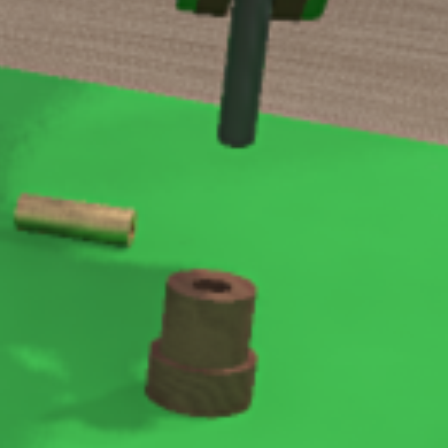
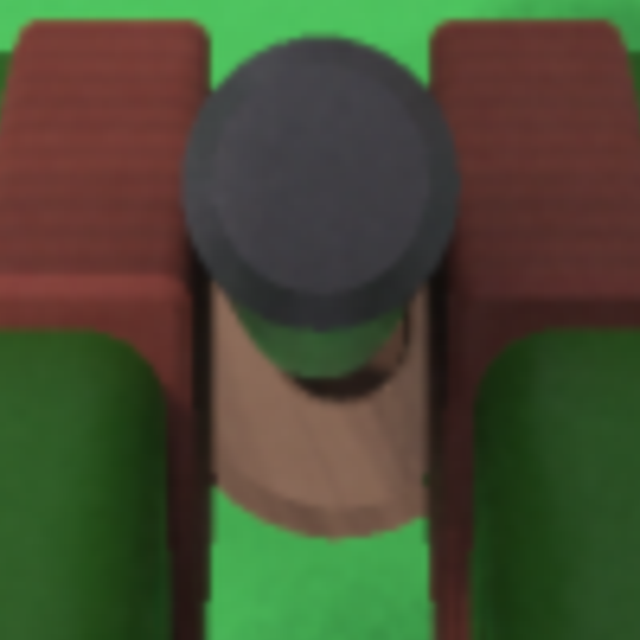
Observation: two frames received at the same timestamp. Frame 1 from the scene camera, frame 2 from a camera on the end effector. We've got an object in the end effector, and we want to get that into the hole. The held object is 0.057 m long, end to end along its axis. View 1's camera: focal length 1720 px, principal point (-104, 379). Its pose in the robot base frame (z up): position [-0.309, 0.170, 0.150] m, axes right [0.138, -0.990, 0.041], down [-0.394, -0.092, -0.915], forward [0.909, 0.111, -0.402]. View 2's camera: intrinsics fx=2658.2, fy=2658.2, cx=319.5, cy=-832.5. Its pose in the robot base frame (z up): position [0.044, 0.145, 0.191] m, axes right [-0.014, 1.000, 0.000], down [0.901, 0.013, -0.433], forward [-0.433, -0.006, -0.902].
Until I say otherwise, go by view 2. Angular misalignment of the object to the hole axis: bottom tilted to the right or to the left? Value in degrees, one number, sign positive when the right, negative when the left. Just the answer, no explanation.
0
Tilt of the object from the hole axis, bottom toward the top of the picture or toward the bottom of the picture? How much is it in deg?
0°
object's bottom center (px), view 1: (235, 143)
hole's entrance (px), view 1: (211, 284)
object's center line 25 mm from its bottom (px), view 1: (250, 20)
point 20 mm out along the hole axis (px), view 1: (222, 193)
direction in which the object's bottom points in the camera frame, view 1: [-0.04, 0.91, 0.40]
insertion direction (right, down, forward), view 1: [-0.04, 0.91, 0.40]
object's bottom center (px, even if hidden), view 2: (319, 287)
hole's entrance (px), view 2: (340, 323)
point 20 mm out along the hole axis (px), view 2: (342, 307)
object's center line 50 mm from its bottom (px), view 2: (320, 197)
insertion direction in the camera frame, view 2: [0.00, 0.43, 0.90]
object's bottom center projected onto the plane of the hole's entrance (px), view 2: (319, 316)
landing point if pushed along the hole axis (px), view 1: (217, 285)
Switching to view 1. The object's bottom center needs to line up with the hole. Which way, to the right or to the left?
left
